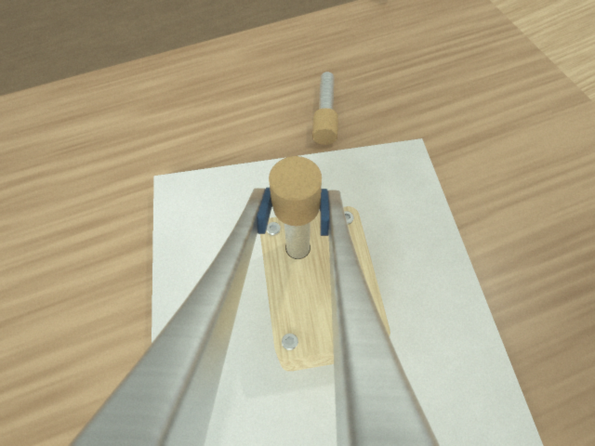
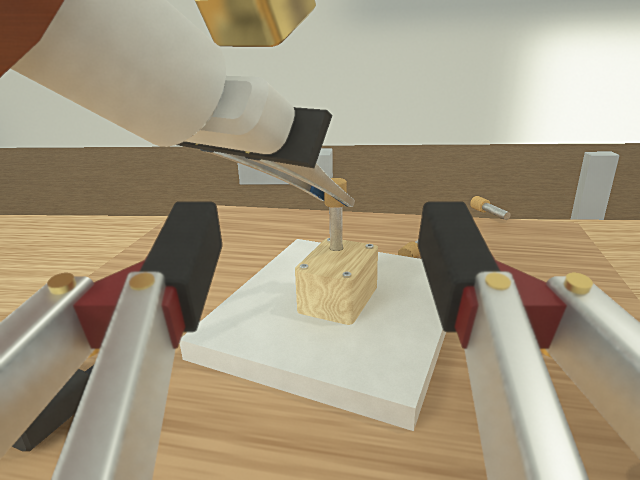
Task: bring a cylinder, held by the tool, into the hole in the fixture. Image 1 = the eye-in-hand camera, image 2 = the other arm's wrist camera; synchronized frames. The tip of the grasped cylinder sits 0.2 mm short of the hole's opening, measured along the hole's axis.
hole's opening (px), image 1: (297,247)
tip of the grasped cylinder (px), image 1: (298,247)
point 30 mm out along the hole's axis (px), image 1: (296,209)
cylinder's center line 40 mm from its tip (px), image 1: (295,193)
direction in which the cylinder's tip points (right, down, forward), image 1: [0.02, 0.46, 0.89]
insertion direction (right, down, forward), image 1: [0.02, 0.46, 0.89]
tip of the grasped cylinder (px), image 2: (336,248)
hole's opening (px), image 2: (336,248)
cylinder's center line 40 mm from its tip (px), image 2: (335,193)
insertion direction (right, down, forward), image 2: [0.03, 0.91, 0.41]
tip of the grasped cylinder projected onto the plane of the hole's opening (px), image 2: (336,248)
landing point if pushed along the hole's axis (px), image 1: (298,248)
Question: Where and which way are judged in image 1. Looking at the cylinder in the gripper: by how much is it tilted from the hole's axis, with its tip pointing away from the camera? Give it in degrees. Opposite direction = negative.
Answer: 0
